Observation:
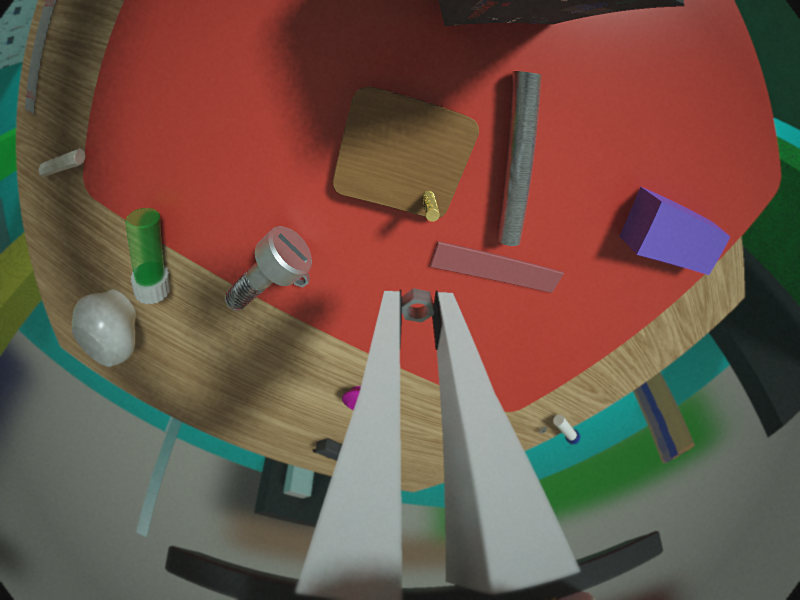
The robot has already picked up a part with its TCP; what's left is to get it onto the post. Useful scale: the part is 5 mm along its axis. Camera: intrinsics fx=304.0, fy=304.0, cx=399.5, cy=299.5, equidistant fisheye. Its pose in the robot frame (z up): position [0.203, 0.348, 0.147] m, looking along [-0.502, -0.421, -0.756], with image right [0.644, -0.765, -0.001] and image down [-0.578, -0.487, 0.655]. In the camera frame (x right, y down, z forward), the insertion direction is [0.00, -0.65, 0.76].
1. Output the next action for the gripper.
Swing the part's back end 3.6 degrees toward the camera, pivoting on its leading end. Move the part 10 mm right and 9 mm toward the camera. Then slide it straight on.
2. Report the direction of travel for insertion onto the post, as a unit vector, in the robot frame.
[0.00, 0.00, -1.00]
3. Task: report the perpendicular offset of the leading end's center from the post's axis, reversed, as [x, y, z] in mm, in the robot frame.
[12.8, 0.3, 0.0]
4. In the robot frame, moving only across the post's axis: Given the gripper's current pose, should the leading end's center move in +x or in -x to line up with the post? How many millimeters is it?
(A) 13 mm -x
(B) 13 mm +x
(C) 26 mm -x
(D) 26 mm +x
B
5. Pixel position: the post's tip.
(432, 215)
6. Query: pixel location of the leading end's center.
(417, 299)
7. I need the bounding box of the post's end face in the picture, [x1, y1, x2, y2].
[425, 209, 439, 221]
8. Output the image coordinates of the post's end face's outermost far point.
(433, 221)
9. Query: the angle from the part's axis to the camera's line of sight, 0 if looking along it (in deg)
44.7
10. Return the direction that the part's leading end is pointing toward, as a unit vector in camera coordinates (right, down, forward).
[0.01, -0.70, 0.71]
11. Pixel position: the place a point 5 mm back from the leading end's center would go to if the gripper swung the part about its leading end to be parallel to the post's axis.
(417, 310)
